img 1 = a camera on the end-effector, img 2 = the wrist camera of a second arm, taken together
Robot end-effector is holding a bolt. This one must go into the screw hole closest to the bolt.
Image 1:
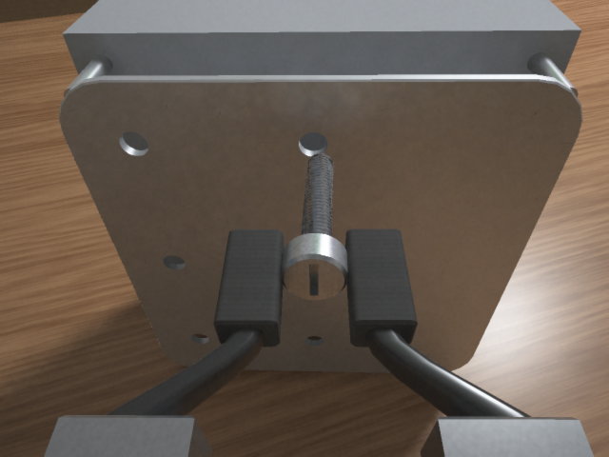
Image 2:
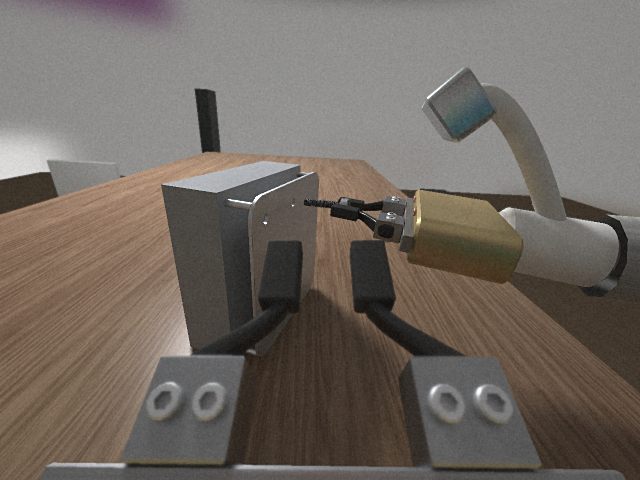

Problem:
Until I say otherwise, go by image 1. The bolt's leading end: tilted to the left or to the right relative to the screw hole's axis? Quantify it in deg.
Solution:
right, 1°

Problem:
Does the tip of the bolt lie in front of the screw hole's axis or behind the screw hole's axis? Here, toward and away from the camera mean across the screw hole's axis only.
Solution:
in front

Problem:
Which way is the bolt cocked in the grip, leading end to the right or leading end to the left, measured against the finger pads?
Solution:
right

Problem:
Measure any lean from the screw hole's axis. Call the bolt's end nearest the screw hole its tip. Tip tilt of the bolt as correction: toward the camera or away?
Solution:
As correction, the tip should be tilted 3° toward the camera.

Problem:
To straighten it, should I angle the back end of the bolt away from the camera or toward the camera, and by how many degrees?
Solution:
Away from the camera, 3 degrees
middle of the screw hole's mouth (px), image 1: [313, 144]
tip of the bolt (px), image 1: [320, 163]
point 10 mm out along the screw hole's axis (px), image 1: [312, 169]
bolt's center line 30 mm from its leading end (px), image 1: [315, 255]
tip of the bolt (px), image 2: [304, 202]
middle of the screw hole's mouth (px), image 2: [293, 202]
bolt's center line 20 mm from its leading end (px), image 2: [328, 204]
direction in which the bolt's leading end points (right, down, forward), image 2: [-0.94, -0.13, 0.32]
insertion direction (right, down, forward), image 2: [-0.95, -0.18, 0.27]
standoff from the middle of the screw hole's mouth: 9.0 mm
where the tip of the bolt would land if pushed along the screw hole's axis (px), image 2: [294, 200]
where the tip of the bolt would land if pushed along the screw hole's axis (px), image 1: [320, 141]

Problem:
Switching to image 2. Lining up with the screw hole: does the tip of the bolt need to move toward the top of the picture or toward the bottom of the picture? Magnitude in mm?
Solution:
down, 1.5 mm

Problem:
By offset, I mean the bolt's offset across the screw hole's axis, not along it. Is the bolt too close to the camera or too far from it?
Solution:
Too far

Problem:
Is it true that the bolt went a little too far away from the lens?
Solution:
Yes
